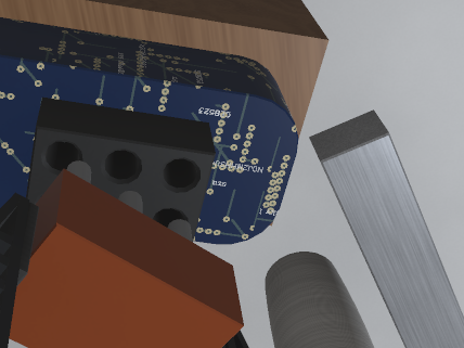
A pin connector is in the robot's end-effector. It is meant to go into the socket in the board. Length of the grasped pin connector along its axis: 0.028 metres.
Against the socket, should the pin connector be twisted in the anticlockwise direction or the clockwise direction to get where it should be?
anticlockwise
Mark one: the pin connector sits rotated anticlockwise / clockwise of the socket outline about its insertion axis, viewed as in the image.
clockwise
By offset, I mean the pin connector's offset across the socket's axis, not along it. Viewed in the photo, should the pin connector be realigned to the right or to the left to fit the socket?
Right
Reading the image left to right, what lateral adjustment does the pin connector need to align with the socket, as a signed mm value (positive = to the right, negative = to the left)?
+0.6 mm
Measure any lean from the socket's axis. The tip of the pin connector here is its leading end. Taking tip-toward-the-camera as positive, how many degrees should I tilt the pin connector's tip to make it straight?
-2 degrees
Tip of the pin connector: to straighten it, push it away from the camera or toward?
Away
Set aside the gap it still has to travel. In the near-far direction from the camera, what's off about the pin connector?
It's too far from the camera.
